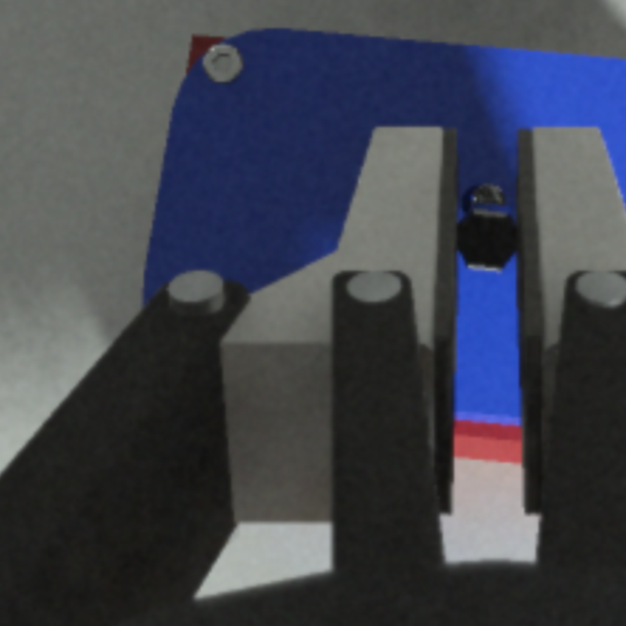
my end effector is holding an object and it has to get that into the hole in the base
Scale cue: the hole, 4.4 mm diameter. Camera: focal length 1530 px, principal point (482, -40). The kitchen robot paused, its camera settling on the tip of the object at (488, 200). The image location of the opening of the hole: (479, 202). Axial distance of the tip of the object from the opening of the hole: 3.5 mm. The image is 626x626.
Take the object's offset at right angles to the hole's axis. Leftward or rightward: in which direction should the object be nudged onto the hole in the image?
Leftward
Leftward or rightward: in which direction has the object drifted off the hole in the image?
Rightward
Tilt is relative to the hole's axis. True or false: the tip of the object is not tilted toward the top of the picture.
False
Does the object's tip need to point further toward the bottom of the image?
Yes
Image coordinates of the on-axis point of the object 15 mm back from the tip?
(487, 231)
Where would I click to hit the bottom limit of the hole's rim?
(479, 221)
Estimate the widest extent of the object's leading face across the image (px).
34 px
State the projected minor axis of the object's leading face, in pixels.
34 px
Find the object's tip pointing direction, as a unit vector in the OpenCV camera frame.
[0.01, -0.06, 1.00]
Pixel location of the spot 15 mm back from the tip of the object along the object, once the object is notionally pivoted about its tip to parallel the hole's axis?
(489, 171)
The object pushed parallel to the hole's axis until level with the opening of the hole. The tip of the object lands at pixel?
(488, 206)
